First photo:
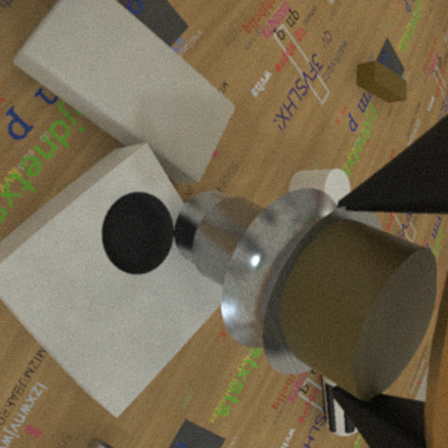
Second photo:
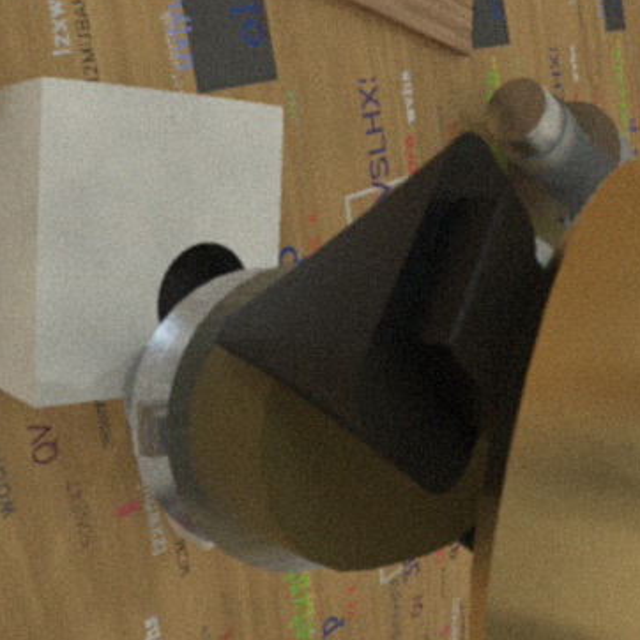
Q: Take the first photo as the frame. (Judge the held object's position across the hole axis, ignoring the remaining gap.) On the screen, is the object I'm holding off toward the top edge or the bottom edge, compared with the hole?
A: top
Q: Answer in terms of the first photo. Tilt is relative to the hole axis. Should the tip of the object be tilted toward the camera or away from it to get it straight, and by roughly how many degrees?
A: Away from the camera, 3°
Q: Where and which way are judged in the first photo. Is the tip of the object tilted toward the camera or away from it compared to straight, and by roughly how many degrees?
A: Toward the camera, 3°
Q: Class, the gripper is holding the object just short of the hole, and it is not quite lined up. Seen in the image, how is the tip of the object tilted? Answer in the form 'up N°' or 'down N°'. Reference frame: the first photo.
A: up 16°
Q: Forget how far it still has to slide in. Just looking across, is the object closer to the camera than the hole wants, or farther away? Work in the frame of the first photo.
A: farther away
